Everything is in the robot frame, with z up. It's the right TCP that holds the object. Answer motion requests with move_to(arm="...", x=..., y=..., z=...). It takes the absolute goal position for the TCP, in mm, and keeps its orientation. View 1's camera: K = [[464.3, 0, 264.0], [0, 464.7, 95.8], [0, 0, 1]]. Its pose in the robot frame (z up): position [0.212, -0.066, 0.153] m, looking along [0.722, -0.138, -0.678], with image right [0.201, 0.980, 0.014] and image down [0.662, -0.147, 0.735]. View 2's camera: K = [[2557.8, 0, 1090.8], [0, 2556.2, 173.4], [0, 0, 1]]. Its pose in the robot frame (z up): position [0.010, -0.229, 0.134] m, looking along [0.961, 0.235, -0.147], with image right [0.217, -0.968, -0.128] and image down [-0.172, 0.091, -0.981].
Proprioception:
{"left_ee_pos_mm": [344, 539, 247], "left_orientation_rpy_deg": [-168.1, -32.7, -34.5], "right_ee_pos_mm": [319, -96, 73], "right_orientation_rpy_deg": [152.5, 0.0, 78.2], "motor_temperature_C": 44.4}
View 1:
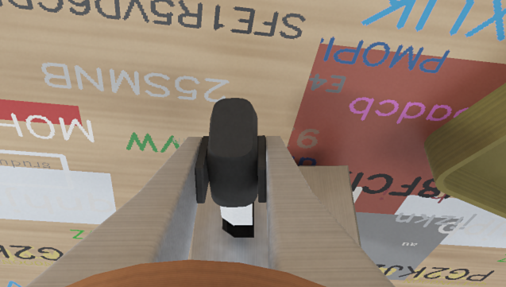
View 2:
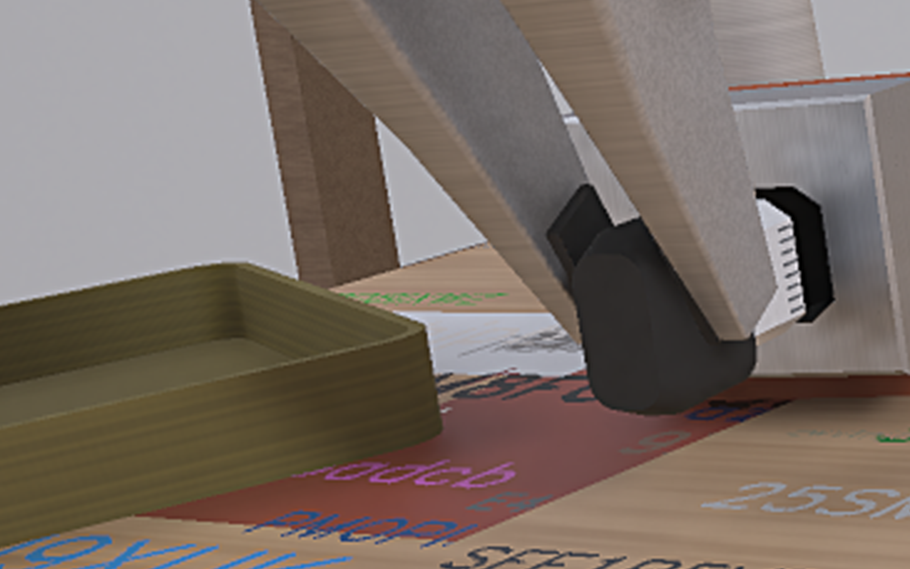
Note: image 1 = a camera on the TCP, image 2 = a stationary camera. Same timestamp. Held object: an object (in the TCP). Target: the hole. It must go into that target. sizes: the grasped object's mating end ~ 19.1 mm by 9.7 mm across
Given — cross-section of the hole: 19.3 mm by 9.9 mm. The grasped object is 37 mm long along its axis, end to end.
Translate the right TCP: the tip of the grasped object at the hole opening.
move_to(arm="right", x=326, y=-97, z=73)
